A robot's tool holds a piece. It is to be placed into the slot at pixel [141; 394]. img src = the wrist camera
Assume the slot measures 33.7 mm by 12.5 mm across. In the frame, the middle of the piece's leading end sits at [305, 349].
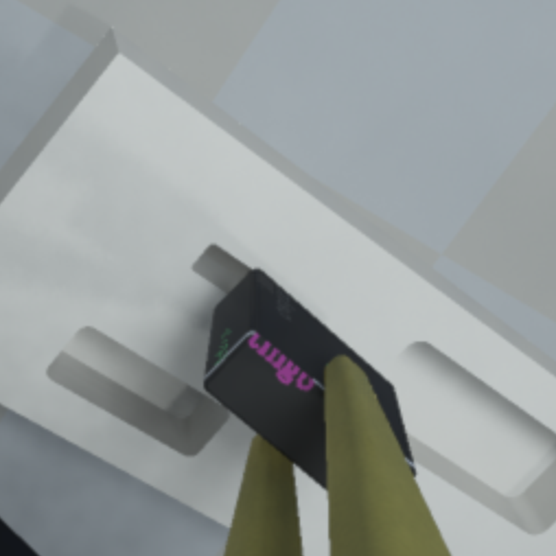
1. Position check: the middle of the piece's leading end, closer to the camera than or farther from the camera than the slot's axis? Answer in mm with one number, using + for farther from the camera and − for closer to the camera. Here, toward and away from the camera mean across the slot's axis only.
-9
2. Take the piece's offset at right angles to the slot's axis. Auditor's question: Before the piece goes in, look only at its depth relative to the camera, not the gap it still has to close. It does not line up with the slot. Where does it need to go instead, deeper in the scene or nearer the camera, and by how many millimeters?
Deeper in the scene, 9 mm
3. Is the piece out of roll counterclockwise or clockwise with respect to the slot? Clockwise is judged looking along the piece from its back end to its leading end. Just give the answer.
Clockwise
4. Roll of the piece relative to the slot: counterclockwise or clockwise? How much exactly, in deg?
Clockwise, 3.3 deg
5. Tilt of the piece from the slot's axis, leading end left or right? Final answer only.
Right
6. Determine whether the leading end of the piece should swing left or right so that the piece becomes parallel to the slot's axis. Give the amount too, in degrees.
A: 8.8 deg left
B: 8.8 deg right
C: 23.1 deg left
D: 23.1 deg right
A
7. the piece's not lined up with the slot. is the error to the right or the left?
to the right
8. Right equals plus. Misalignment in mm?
29 mm
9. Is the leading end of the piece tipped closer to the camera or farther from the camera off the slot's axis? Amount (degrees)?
Farther, 10.5 deg
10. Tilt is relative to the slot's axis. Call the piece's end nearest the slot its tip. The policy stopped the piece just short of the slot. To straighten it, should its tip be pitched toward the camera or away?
Its tip should be pitched toward the camera.
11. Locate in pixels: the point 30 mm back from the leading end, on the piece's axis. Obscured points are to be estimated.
[311, 430]
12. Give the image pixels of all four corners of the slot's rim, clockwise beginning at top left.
[84, 322], [234, 412], [192, 460], [41, 374]
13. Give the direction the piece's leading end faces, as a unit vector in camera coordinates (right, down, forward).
[-0.03, -0.30, 0.95]
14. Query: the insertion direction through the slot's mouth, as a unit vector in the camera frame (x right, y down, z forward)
[-0.22, -0.42, 0.88]
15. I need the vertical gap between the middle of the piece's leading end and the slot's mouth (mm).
16 mm
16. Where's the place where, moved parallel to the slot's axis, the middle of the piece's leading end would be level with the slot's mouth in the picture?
[285, 305]
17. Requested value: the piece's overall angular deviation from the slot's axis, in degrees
13.7 deg
